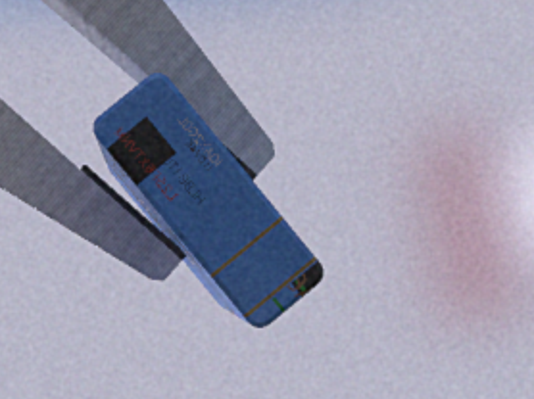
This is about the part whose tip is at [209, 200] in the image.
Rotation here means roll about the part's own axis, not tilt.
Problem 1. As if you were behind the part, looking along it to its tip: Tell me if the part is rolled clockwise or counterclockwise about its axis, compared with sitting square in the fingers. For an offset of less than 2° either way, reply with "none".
Counterclockwise
